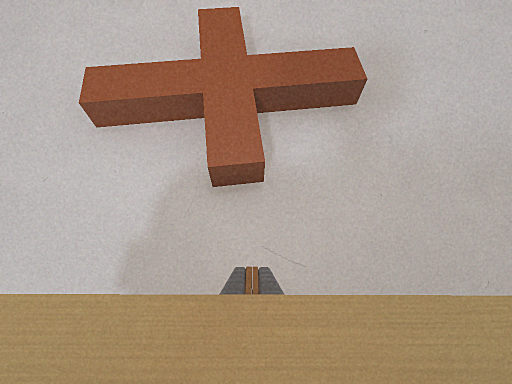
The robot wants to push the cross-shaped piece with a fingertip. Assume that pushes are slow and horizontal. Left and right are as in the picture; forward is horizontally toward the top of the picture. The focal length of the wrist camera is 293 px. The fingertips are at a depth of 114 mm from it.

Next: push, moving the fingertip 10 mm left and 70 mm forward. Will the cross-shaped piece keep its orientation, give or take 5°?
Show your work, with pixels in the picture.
The push goes from [252, 277] to [232, 134].
In the picture, it goes mostly up.
The center of mass is at [227, 86].
The push's line passes through the center of mass.
Pushing up, through the center of mass, slides it with almost no turn.
Answer: Yes.
